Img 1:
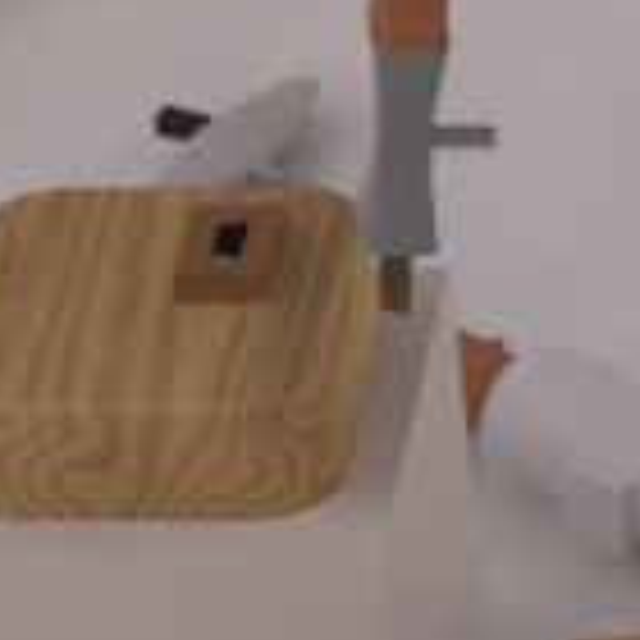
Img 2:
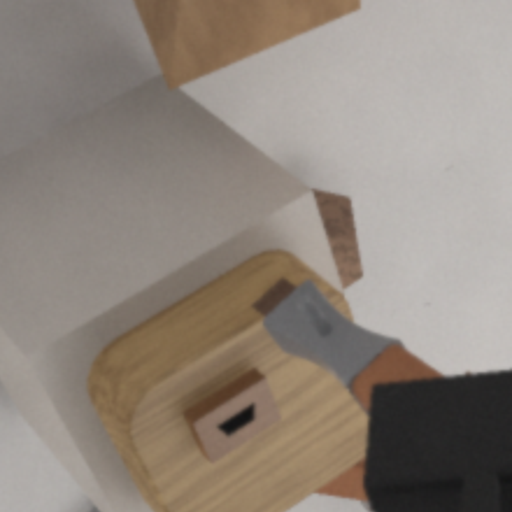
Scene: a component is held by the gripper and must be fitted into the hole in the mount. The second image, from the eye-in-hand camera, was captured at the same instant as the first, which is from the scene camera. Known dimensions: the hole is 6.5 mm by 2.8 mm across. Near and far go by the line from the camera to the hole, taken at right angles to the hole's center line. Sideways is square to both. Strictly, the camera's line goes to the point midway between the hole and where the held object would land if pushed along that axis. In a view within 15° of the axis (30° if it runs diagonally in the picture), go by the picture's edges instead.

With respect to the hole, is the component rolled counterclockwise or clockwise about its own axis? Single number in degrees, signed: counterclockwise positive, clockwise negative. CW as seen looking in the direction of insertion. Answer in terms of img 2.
13
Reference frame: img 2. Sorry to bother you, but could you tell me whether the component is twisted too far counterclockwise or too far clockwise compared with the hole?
Counterclockwise
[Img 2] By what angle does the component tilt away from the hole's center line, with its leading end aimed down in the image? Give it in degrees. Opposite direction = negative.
3
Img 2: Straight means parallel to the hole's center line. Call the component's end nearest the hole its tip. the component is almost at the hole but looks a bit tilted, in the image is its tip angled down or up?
its tip is angled down.
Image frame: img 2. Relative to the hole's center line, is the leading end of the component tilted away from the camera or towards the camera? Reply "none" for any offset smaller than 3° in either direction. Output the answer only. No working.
away
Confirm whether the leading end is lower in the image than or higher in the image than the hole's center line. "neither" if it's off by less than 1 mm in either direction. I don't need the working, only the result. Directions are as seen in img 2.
higher
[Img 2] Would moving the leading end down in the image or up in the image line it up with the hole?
down
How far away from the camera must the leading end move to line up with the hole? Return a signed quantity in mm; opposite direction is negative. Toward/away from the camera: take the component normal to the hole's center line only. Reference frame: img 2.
13
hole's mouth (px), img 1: [229, 239]
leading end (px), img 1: [392, 298]
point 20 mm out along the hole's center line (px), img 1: [208, 60]
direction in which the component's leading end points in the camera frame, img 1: [-0.07, 0.84, 0.54]
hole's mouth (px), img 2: [238, 421]
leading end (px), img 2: [271, 297]
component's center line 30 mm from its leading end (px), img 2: [383, 377]
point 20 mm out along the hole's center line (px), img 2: [309, 492]
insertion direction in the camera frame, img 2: [-0.62, -0.54, 0.58]
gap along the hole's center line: 0 mm
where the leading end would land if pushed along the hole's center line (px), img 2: [269, 296]
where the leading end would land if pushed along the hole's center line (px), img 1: [393, 301]
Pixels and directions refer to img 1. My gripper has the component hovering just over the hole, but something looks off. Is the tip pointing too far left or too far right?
Too far left.
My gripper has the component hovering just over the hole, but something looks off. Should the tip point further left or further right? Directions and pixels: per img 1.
Further right.
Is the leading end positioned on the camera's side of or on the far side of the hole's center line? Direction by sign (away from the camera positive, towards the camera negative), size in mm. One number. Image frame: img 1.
-15
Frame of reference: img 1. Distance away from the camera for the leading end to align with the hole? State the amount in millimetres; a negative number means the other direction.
15
